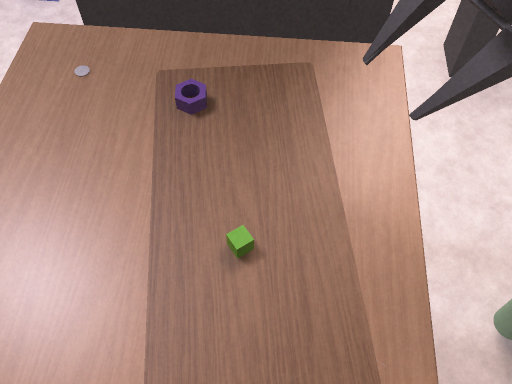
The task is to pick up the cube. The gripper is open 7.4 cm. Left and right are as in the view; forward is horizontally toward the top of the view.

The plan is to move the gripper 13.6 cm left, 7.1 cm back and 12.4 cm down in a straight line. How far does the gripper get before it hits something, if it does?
All the way
